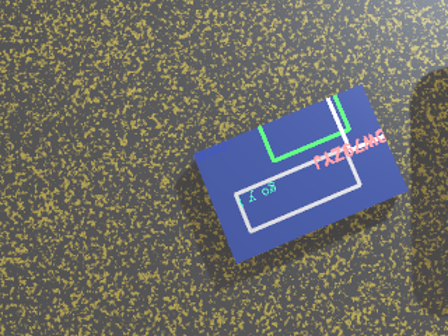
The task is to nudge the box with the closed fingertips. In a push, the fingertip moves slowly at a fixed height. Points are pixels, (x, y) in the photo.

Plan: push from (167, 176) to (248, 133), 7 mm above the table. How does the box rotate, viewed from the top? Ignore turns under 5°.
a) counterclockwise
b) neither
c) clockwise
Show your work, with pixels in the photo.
In the photo, it goes mostly right.
The center of mass is at (299, 173).
The push's line passes above the center of mass.
Pushing right, above the center of mass, turns it clockwise.
Answer: c
